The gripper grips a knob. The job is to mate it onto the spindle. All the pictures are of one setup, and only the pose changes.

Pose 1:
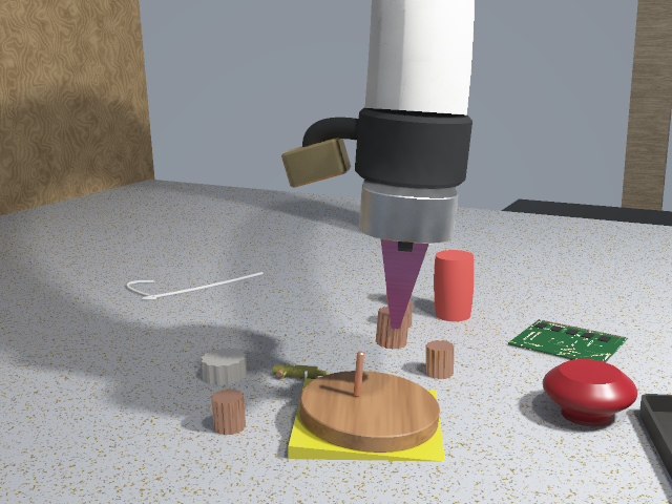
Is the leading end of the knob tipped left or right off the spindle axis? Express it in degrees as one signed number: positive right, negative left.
0
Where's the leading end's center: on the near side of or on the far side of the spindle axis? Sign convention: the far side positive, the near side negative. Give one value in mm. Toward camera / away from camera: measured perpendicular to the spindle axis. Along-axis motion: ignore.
+20.5

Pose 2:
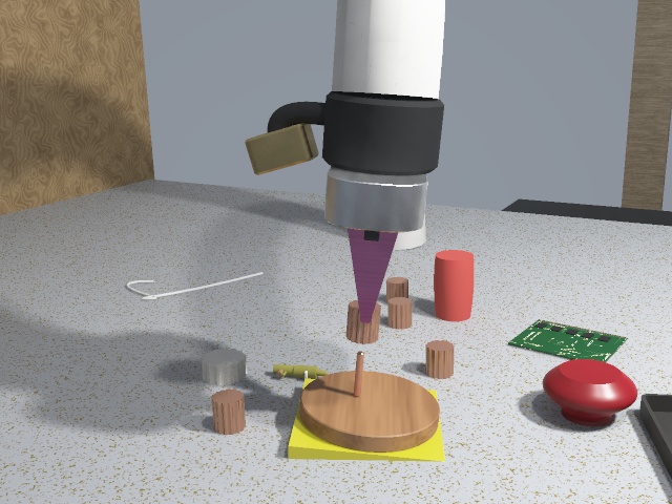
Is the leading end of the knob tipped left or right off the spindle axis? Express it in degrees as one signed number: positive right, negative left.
0
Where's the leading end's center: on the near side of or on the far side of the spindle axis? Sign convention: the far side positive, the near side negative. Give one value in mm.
0.0
